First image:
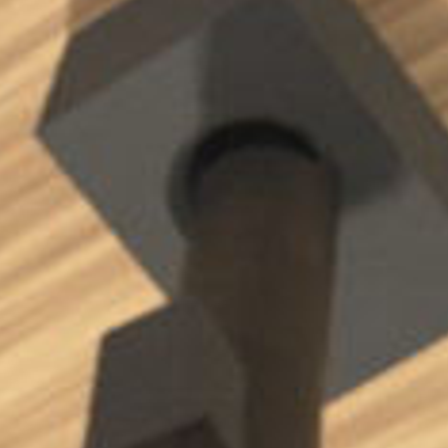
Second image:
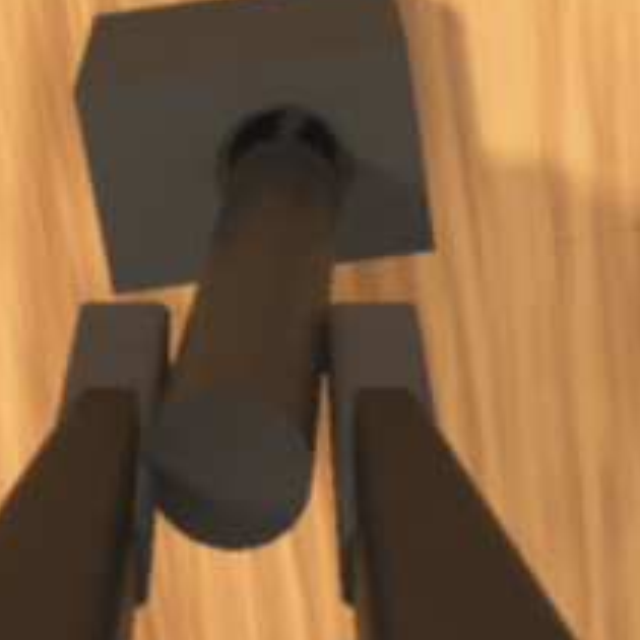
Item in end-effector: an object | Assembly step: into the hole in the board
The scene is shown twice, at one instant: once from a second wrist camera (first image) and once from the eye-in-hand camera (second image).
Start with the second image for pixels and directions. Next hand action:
Tilt the object's rear end 6° right and 8° away from the camera, pivoting on its leading end. Shift the object 1.4 mm towards the camera. Then push it straight in.
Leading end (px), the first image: [267, 204]
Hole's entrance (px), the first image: [254, 192]
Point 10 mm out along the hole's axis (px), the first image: [250, 252]
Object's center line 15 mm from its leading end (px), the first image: [250, 325]
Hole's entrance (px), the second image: [284, 168]
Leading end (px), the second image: [284, 193]
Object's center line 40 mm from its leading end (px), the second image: [243, 397]
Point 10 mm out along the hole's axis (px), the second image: [286, 217]
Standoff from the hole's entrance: 3.0 mm
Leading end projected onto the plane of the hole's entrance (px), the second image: [283, 179]
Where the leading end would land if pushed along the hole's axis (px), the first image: [268, 187]

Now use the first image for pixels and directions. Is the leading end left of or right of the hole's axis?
Right
